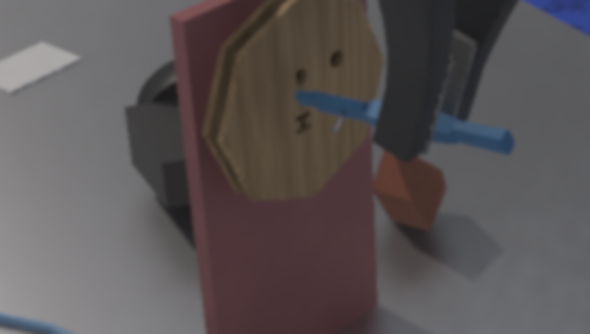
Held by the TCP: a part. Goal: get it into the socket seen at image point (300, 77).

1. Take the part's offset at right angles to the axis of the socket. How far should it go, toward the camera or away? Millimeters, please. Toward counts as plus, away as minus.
-1.5 mm
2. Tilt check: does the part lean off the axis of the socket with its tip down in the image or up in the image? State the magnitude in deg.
down, 8 degrees
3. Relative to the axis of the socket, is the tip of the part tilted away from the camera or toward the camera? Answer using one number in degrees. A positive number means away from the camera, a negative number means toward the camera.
-1
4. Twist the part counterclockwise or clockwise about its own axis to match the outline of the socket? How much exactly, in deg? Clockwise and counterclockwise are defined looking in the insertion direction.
Unclear from this view: somewhere between 39 degrees clockwise and 11 degrees counterclockwise. I'd look again from closer, or from another side.
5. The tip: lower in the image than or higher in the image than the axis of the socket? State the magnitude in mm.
lower, 4.7 mm
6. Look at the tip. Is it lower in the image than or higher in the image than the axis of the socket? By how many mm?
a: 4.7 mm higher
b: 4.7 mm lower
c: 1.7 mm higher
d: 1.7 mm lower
b
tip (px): [299, 97]
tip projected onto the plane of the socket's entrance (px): [289, 93]
